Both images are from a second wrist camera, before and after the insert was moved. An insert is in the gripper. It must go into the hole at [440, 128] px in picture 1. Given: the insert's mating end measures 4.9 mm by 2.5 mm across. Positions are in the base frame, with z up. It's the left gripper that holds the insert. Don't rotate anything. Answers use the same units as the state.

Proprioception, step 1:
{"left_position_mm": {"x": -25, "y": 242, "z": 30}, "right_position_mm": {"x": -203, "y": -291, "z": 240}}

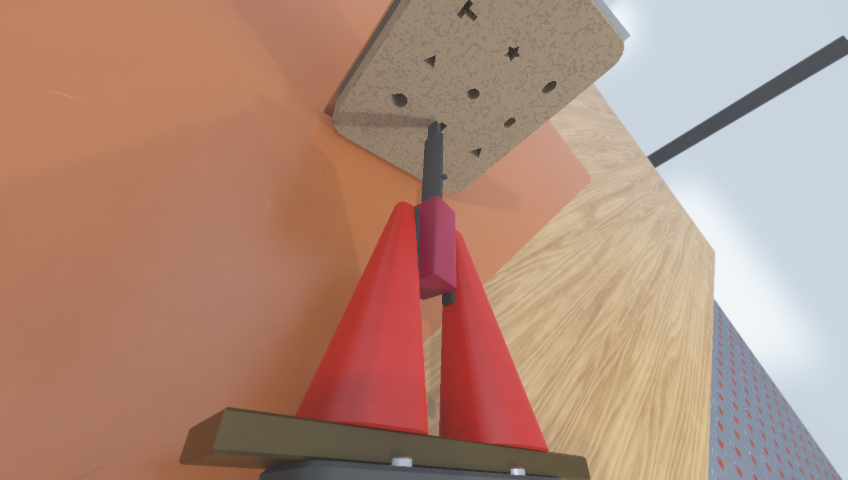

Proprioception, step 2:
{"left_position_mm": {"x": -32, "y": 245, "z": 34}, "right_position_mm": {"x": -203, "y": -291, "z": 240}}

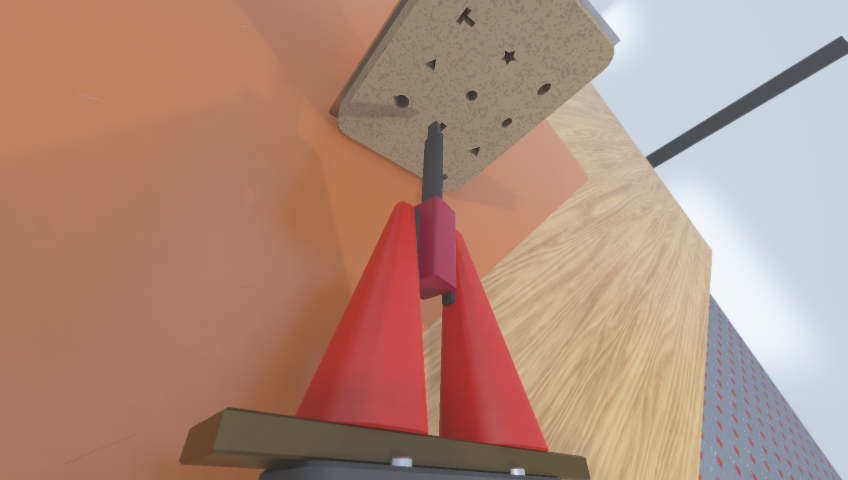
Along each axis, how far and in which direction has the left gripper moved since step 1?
{"x": -7, "y": 3, "z": 4}
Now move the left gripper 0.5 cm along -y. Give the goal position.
{"x": -32, "y": 240, "z": 34}
